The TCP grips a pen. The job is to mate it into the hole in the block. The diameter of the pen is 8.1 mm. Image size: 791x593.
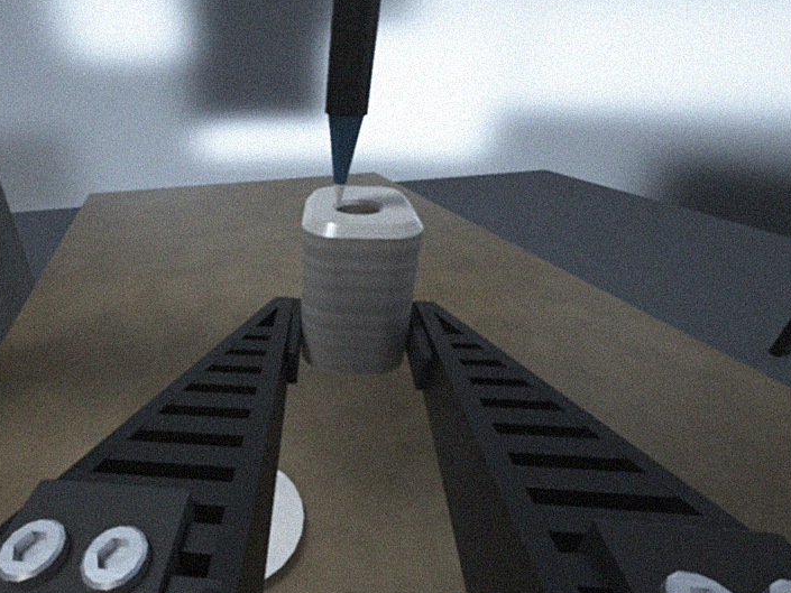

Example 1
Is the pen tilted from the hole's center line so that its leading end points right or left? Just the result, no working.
left
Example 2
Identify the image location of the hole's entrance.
(358, 206)
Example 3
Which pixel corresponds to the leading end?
(337, 204)
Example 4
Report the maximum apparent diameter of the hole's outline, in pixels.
44
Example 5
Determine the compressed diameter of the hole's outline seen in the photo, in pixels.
13
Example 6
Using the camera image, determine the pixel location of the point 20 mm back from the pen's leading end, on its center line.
(347, 97)
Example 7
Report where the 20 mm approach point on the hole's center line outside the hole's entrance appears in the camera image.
(365, 98)
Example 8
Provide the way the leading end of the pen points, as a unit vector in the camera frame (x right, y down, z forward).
[-0.03, 0.87, 0.50]
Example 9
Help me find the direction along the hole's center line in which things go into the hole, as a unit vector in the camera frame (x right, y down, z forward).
[0.01, 0.87, 0.49]
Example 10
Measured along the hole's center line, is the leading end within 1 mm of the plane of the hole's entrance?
yes
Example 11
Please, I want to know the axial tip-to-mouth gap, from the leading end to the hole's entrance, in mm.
0.2
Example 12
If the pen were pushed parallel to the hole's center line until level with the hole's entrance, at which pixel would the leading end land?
(337, 205)
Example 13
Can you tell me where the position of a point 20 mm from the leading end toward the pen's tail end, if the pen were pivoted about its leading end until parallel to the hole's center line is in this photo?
(342, 97)
